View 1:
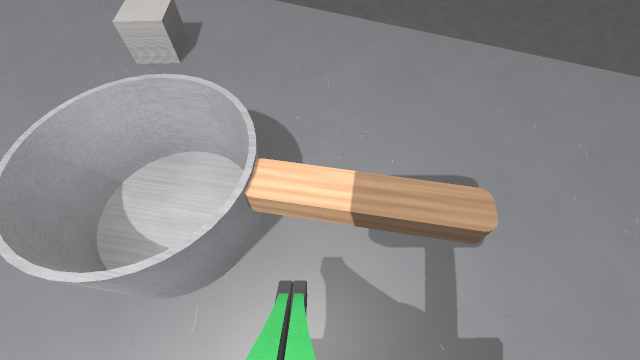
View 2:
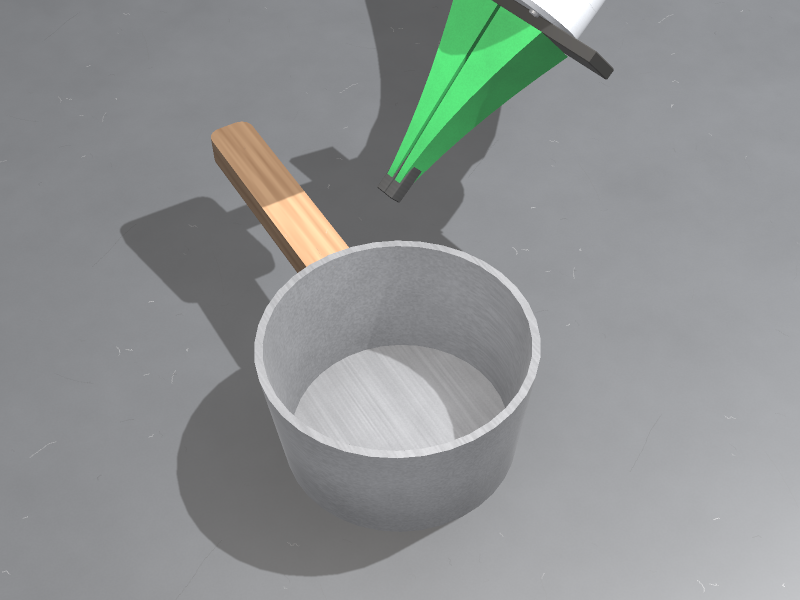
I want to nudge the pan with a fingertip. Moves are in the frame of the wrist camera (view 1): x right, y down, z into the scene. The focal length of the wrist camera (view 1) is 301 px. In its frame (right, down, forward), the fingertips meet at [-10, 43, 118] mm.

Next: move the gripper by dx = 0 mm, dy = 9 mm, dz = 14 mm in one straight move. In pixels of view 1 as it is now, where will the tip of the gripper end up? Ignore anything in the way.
[296, 298]

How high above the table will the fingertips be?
37 mm

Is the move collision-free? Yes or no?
Yes

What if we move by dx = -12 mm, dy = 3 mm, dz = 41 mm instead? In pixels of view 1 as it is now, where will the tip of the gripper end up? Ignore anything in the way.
[277, 267]

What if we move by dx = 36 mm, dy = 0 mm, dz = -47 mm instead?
[428, 359]
